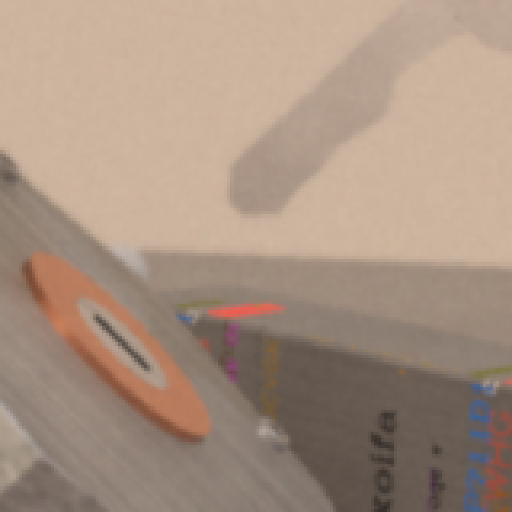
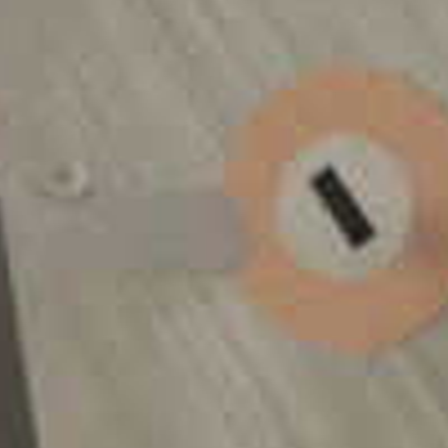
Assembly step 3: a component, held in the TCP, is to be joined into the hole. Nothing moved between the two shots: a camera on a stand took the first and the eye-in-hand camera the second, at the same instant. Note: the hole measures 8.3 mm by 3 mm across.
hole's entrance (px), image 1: x=121, y=343
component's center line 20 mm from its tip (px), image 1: x=372, y=80
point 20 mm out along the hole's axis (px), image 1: x=258, y=214
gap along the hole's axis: 18 mm
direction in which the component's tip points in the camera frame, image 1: [-0.71, 0.68, -0.14]
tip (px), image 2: x=241, y=227
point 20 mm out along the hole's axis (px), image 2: x=236, y=195
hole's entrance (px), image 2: x=342, y=206
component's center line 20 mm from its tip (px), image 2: x=98, y=229
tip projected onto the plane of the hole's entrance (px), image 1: x=111, y=327

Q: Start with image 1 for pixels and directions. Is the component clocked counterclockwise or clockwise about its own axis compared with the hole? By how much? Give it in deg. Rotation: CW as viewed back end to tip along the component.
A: 4° clockwise

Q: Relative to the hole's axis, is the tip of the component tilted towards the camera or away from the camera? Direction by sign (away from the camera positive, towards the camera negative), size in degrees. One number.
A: -5
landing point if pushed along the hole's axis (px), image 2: x=338, y=235
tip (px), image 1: x=236, y=208

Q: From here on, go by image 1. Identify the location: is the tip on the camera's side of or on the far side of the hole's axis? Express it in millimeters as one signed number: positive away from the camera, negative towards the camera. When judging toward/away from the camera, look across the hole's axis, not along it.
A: 2

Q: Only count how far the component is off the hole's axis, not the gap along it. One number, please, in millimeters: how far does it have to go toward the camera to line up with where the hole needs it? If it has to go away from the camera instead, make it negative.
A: +2 mm
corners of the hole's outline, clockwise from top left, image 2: x=307, y=180, x=330, y=162, x=378, y=233, x=354, y=251

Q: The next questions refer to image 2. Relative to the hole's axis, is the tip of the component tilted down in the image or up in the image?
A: up
